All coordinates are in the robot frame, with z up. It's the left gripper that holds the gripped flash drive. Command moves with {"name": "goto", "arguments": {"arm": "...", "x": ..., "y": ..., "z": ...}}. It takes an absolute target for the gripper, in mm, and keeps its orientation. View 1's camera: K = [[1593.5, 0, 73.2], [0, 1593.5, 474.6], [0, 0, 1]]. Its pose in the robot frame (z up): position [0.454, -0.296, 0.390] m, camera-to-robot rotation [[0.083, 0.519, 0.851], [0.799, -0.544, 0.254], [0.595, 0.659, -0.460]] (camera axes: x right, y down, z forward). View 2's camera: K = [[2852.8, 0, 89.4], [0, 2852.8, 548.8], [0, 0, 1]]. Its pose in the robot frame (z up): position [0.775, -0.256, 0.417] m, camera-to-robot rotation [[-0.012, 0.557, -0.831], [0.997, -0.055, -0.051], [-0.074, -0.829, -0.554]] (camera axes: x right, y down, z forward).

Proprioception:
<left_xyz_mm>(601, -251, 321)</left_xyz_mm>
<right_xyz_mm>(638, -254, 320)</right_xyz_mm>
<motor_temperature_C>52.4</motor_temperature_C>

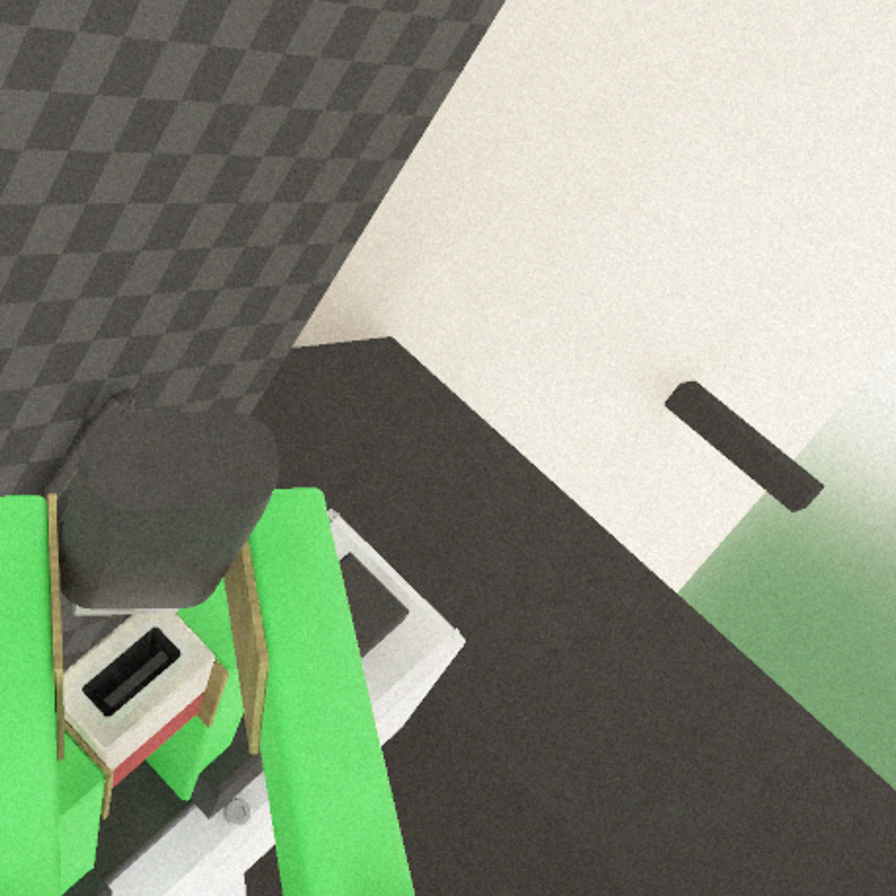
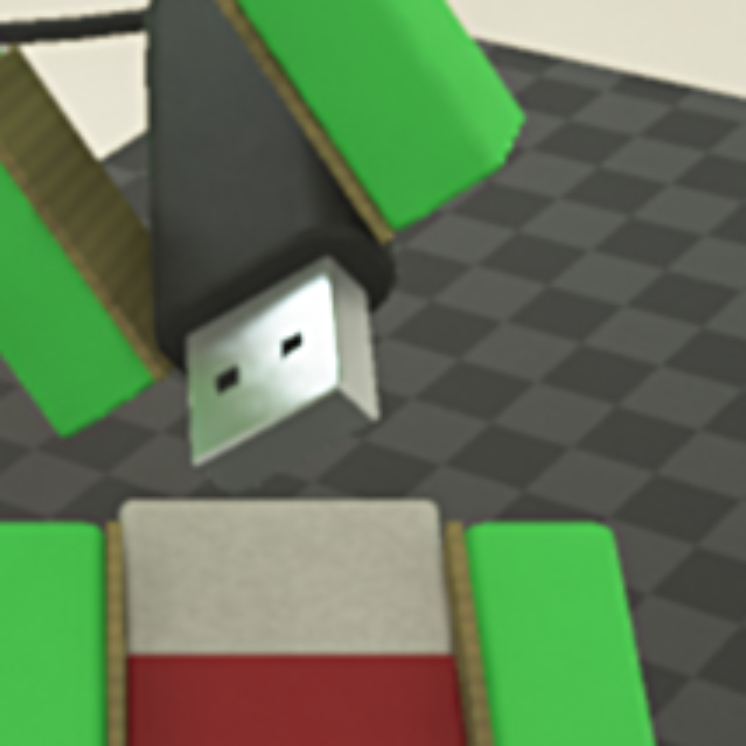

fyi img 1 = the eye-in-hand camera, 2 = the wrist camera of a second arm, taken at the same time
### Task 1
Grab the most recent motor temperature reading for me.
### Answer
52.4 C
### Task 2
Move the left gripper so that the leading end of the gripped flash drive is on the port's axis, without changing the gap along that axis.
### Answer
{"name": "goto", "arguments": {"arm": "left", "x": 602, "y": -252, "z": 325}}
